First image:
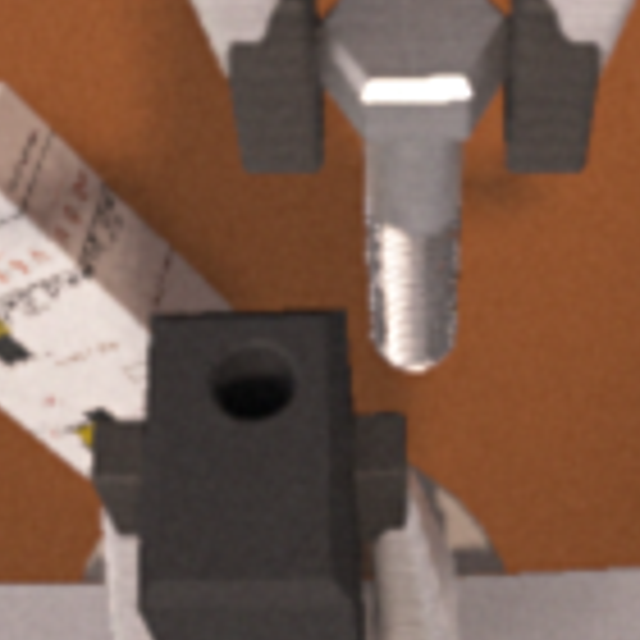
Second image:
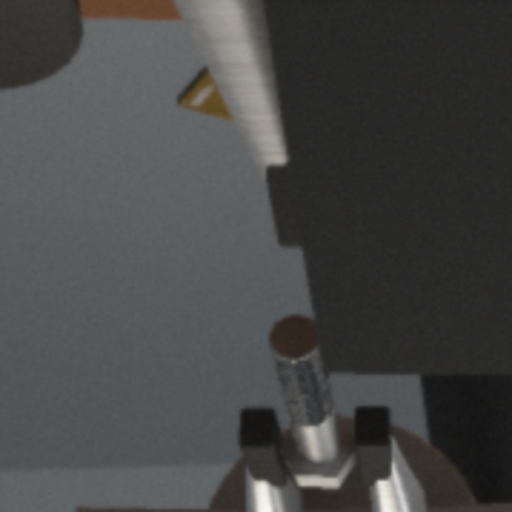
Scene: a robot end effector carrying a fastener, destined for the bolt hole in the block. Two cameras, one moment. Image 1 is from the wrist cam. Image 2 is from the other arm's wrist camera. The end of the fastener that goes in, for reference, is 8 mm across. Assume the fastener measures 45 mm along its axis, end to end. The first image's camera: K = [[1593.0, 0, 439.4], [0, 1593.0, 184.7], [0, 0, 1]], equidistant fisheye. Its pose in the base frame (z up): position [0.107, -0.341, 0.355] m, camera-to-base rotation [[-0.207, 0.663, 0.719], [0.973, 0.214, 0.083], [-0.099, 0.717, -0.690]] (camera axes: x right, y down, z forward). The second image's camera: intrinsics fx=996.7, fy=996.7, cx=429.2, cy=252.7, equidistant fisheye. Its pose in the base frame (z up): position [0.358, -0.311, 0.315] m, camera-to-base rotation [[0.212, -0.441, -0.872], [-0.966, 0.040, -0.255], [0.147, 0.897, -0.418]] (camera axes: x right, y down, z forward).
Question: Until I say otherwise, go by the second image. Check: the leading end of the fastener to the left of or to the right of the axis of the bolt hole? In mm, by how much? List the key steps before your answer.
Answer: Tip at (294, 336), bolt hole at (412, 211)
Gap along the axis ≈ 21.3 mm
Pushed straight in, it lands at (277, 253)
Its miss has a component of 138.1 px to the left
Scale that way ≈ 7.77 px/mm
Offset = 138.1 / 7.77 = 17.8 mm
Answer: left, 17.8 mm

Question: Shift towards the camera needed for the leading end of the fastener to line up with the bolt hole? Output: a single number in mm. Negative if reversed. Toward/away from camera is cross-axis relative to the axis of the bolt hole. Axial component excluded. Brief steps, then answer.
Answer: The second image: tip at (294, 336), bolt hole at (412, 211)
The first image: tip at (414, 333), bolt hole at (253, 380)
Let g be the gap along the axis, d the offset away from the second image's camera, and s the offset to the right in the second image
s ≈ -17.8 mm
In the second image it looks 18.0 mm out along the axis: 0.6 g - 0.79 d - 0.09 s = 18.0
In the first image it looks 1.4 mm out along the axis: 0.47 g + 0.84 d + 0.27 s = 1.4
Solving: g = 21.3 mm, d = -4.6 mm
Answer: -4.6
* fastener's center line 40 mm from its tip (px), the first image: (413, 65)
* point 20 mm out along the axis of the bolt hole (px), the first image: (235, 285)
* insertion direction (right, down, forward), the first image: [-0.01, 0.57, 0.82]
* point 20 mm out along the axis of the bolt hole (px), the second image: (412, 293)
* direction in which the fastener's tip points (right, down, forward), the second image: [0.01, -0.57, -0.82]
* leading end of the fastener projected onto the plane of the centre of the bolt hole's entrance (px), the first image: (415, 432)
